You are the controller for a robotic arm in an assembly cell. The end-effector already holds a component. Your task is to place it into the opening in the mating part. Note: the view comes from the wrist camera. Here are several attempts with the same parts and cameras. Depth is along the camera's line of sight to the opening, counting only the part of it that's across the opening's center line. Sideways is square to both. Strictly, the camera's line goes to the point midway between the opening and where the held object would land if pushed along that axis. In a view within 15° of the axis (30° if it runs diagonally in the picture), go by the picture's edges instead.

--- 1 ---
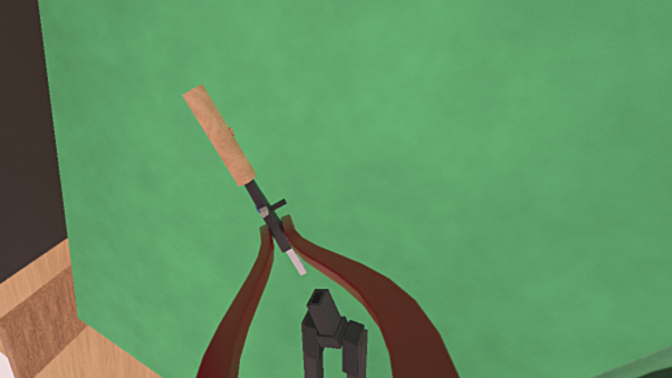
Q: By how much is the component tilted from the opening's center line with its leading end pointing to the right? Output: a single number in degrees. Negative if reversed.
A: 6
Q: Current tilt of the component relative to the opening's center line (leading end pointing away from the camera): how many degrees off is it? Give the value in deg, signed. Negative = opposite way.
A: 3
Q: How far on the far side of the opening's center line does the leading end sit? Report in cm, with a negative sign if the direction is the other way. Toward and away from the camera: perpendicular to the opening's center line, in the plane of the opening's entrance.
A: -0.2
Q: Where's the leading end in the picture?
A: (302, 270)
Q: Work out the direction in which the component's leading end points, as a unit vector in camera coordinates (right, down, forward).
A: [0.49, 0.84, 0.23]
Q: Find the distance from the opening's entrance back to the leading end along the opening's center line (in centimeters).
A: 1.7

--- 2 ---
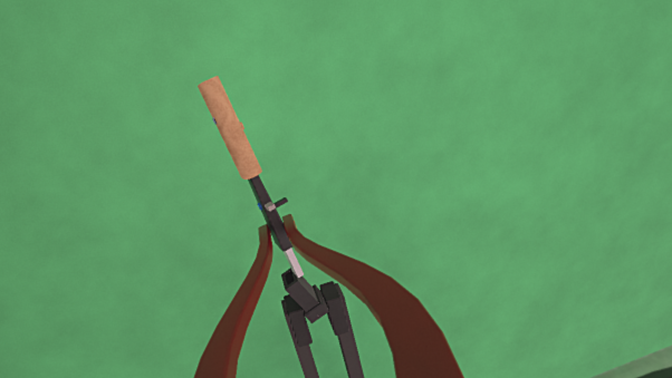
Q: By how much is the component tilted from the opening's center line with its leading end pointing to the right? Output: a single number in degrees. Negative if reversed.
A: -16
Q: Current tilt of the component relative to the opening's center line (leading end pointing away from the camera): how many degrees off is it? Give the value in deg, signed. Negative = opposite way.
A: -4
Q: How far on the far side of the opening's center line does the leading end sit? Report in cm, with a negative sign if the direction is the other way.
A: -0.6
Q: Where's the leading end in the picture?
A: (298, 273)
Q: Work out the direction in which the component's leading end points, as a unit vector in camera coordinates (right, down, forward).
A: [0.41, 0.89, 0.19]
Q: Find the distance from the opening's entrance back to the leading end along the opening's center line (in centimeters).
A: 0.2

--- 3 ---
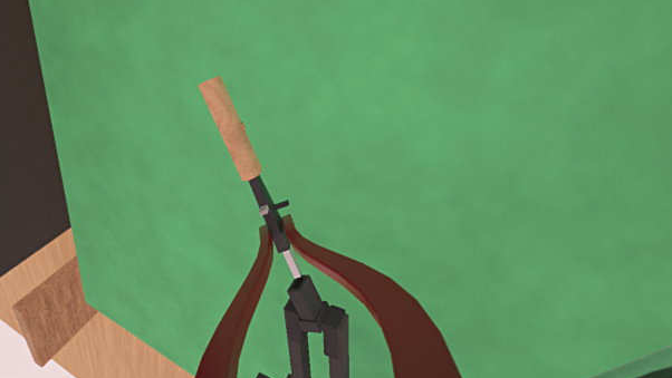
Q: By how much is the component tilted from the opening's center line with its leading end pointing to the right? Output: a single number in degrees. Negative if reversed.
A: -2
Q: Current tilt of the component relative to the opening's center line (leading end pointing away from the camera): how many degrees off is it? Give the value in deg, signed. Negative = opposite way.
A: 0
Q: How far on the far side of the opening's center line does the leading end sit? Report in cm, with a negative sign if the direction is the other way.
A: -0.6
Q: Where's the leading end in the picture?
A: (297, 273)
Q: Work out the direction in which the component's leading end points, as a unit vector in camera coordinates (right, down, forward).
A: [0.40, 0.89, 0.21]
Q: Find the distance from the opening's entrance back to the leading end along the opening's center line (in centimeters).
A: 0.8

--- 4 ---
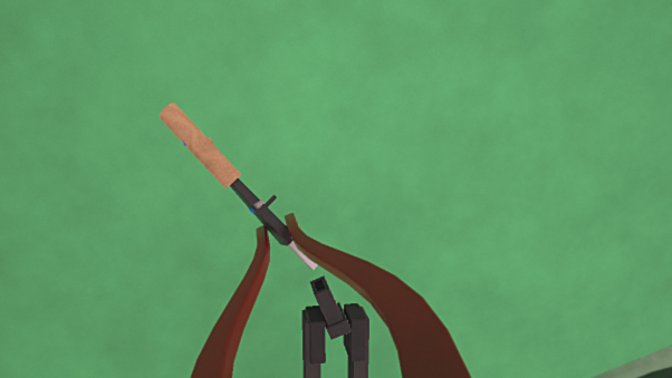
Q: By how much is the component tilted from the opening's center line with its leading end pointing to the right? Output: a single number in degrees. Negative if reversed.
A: 18
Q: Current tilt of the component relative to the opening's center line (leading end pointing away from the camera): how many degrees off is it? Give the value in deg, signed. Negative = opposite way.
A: -11
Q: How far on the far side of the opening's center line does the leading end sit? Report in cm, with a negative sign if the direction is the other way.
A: -0.5
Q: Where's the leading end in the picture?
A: (312, 266)
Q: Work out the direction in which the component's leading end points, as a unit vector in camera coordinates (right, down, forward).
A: [0.68, 0.73, 0.00]
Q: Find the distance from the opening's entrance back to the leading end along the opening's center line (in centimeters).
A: 1.3

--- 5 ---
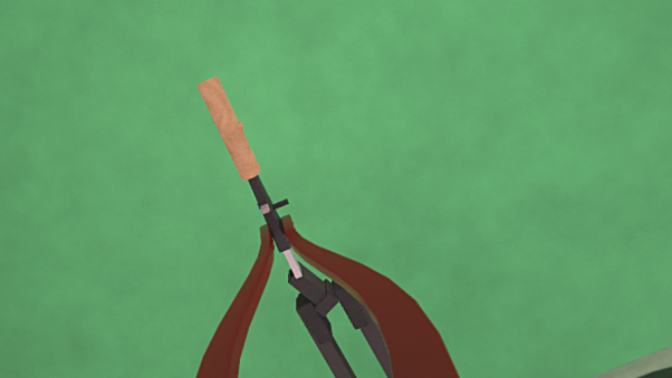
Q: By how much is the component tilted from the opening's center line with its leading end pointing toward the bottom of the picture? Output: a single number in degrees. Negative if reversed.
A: 23
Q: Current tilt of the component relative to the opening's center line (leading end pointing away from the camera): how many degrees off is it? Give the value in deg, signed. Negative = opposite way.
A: 15
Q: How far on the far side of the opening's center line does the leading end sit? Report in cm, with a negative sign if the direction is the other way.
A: -1.2
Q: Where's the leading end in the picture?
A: (298, 273)
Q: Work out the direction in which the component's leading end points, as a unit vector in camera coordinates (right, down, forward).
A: [0.41, 0.89, 0.19]
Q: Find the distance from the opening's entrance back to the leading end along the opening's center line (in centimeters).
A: 0.1

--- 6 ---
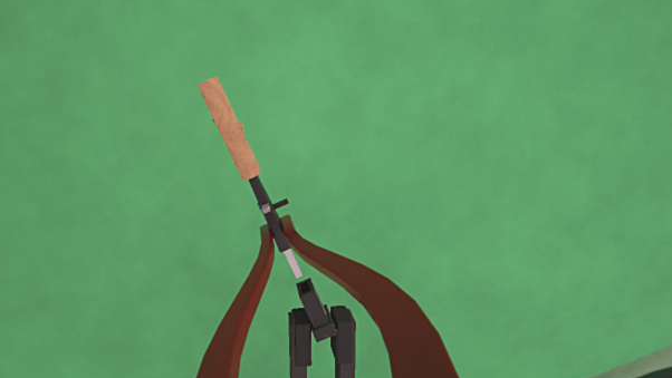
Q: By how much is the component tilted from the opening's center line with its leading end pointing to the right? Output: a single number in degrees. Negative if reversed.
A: 0
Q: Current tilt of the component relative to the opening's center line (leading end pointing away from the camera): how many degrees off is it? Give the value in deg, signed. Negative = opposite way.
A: 0
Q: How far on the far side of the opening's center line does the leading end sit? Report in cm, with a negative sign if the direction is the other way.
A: 0.0
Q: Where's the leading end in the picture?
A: (298, 273)
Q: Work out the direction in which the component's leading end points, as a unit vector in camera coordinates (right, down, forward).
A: [0.41, 0.89, 0.19]
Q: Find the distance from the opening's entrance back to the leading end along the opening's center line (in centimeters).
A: 0.8

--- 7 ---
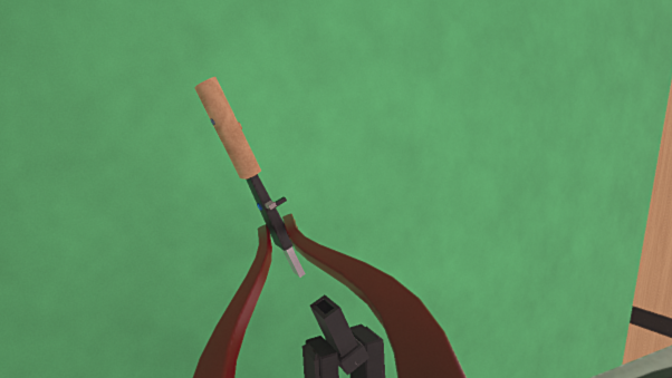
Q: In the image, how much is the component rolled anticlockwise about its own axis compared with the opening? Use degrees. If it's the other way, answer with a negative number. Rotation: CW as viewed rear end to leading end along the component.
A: 0
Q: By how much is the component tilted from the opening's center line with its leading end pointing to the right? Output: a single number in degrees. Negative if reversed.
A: 1
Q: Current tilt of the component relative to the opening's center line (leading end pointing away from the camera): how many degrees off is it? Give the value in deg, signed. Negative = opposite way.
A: 0
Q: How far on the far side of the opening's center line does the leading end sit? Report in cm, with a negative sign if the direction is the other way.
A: 2.9
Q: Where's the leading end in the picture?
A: (299, 273)
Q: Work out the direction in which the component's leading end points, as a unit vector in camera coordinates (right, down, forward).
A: [0.43, 0.89, 0.16]
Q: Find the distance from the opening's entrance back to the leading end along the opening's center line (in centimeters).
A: 0.0

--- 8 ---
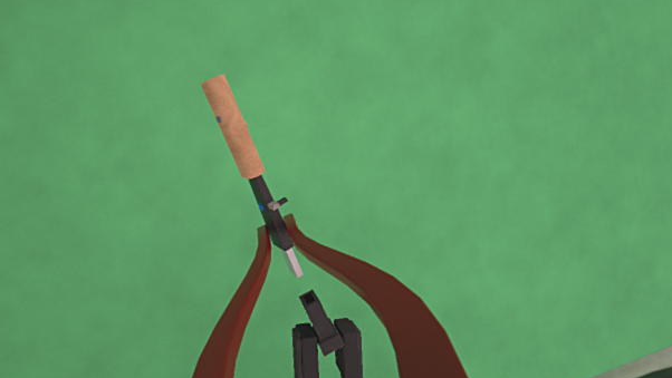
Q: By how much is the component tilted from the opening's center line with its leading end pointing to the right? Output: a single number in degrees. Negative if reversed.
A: -2
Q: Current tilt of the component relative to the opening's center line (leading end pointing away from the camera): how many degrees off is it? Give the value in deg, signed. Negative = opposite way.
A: 6
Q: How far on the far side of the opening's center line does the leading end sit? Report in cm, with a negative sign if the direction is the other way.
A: 0.2
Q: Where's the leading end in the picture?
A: (296, 273)
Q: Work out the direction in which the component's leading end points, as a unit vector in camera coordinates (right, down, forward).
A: [0.38, 0.90, 0.21]
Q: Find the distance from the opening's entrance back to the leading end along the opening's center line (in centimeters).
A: 1.2
